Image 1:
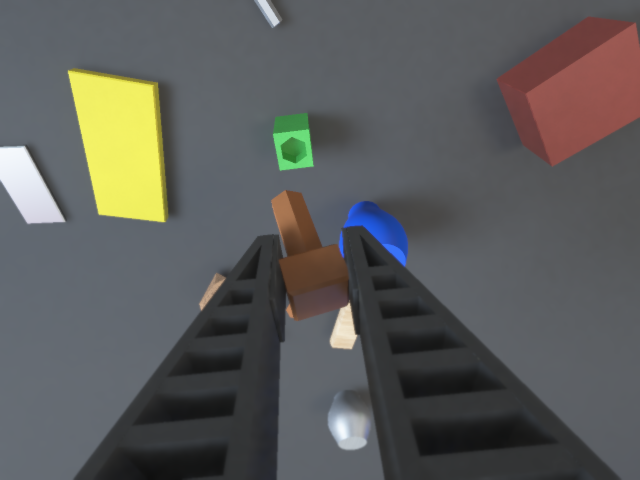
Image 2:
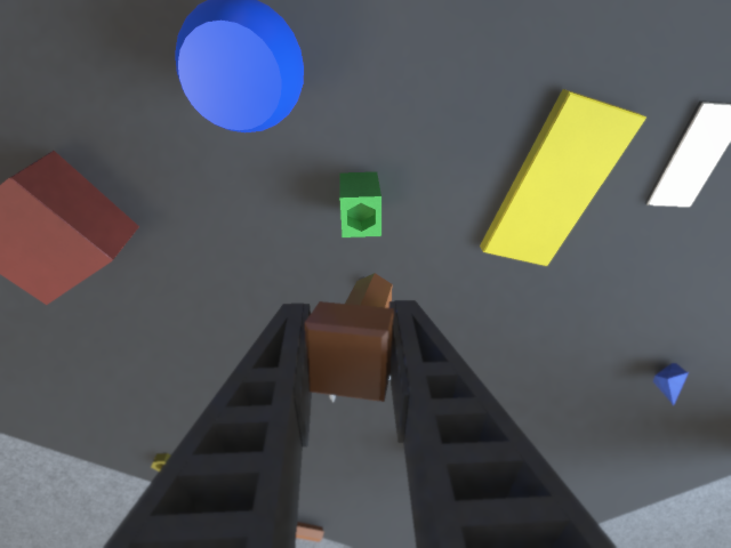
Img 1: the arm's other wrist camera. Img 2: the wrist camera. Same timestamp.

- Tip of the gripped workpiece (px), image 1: (287, 202)
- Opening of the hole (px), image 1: (293, 150)
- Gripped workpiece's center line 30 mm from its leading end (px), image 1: (312, 273)
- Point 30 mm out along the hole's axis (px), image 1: (293, 181)
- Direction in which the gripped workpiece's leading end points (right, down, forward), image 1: [-0.29, -0.76, 0.58]
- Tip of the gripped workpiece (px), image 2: (374, 292)
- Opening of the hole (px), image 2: (361, 217)
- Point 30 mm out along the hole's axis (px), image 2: (365, 262)
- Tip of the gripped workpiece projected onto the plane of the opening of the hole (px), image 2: (366, 217)
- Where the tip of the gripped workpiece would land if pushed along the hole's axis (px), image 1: (289, 150)

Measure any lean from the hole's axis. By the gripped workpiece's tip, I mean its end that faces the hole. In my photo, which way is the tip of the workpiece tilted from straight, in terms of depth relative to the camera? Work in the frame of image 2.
Away from the camera

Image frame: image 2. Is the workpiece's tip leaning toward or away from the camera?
It's leaning away from the camera.

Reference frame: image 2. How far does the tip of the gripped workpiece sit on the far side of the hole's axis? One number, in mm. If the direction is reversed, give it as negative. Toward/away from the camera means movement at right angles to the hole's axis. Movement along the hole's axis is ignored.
0

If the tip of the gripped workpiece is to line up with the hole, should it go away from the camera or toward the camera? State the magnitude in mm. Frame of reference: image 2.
0 mm

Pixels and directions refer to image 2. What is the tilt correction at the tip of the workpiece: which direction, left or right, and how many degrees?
Left, 11°

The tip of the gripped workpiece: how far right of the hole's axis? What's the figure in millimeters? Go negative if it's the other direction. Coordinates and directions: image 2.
2

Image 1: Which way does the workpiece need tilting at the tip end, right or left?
Right

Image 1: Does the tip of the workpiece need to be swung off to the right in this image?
Yes.
